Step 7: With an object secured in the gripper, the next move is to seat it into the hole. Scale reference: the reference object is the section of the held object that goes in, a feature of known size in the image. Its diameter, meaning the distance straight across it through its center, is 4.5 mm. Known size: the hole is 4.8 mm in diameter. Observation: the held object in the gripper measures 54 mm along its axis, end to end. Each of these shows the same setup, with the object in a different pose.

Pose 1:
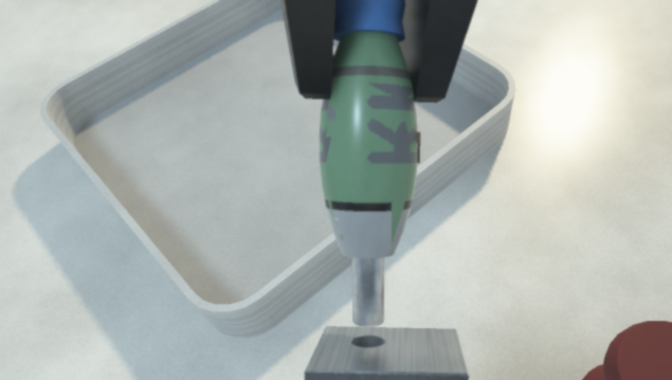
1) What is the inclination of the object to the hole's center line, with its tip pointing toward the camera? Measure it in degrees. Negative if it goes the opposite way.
0
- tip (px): (368, 321)

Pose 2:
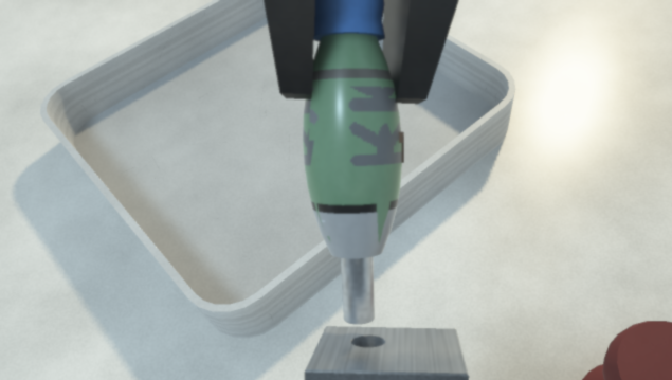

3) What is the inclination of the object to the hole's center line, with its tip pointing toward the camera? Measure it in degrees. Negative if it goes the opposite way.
-2
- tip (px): (359, 318)

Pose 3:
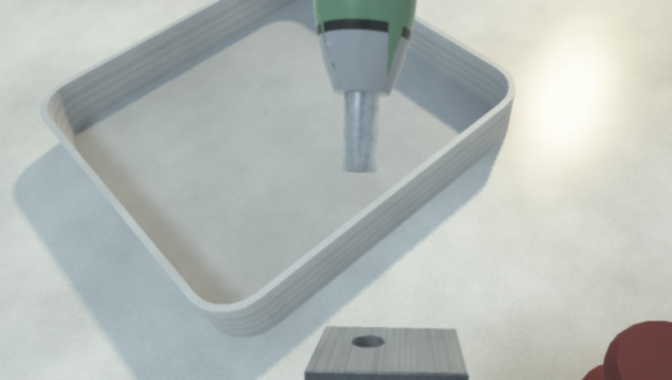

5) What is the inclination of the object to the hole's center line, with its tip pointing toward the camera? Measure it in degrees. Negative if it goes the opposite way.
1
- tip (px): (359, 171)

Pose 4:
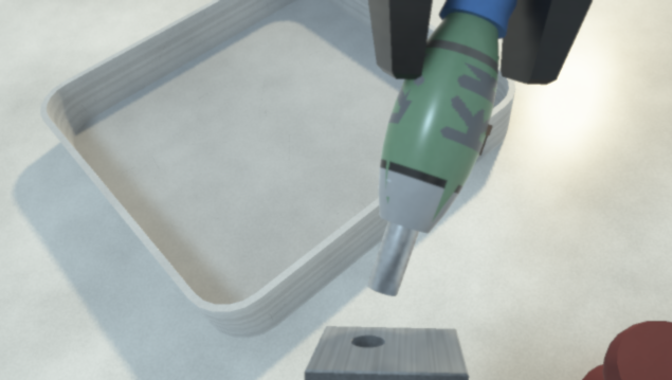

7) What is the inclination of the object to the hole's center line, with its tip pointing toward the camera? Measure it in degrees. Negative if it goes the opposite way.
2
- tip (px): (382, 290)

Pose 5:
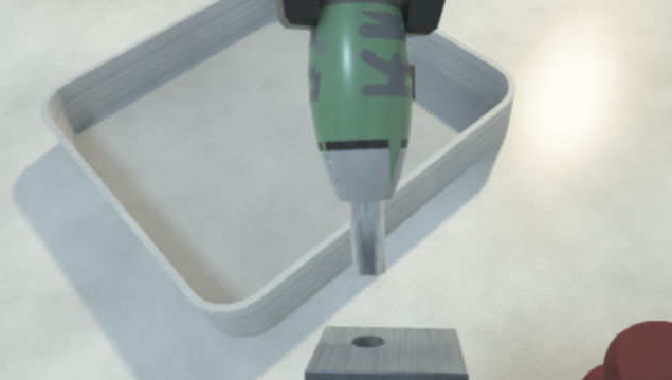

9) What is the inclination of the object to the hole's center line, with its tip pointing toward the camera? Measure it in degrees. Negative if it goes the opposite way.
0
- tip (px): (369, 272)
